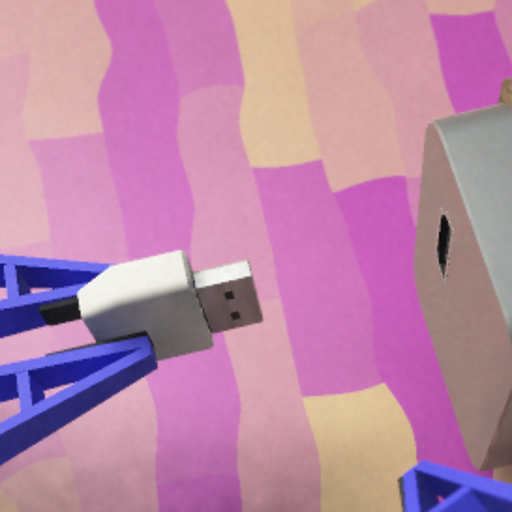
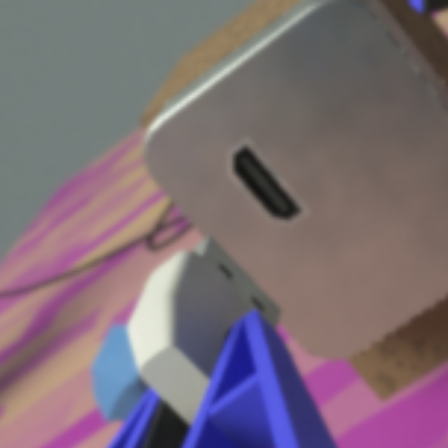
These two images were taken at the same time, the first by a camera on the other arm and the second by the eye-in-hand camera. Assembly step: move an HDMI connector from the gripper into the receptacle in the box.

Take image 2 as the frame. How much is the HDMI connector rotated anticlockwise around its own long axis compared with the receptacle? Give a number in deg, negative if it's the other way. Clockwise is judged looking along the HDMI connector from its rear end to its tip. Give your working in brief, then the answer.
Across its tip, its midline runs from [197, 244] to [268, 317]
Matched to the receptacle, that would run from [199, 242] to [267, 319]
So it's rolled about 3° anticlockwise
Answer: 3
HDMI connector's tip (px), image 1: [255, 287]
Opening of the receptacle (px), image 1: [443, 243]
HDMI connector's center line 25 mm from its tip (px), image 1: [102, 324]
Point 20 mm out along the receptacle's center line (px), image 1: [323, 272]
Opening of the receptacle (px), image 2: [263, 186]
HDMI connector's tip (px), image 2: [233, 281]
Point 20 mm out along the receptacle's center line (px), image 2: [245, 243]
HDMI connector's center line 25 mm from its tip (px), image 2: [199, 392]
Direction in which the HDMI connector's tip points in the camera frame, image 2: [0.01, -0.33, 0.94]
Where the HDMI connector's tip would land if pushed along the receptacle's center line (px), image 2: [263, 186]
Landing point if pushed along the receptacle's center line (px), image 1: [443, 243]

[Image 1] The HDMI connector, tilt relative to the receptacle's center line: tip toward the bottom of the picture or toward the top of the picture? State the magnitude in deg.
0°
